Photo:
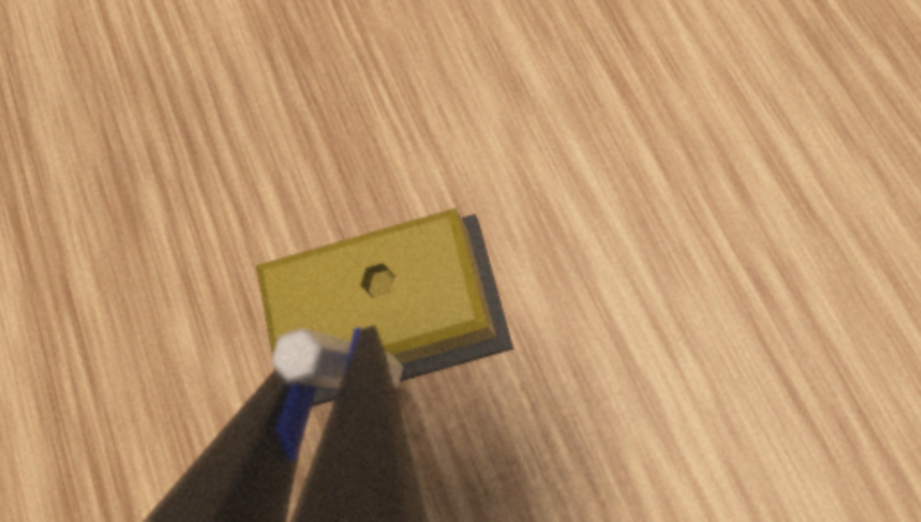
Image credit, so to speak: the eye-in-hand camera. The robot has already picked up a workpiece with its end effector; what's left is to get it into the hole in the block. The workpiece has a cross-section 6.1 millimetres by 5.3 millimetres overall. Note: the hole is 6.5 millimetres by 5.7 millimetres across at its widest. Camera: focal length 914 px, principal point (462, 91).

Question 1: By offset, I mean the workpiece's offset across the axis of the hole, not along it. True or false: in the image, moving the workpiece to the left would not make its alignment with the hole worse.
True

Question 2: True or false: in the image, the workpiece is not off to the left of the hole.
True

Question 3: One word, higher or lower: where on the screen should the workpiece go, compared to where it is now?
higher

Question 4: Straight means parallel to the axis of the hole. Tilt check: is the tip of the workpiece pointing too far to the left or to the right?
right

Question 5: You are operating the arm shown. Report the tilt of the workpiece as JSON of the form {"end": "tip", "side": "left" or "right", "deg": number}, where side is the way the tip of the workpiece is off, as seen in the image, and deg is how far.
{"end": "tip", "side": "right", "deg": 2.4}
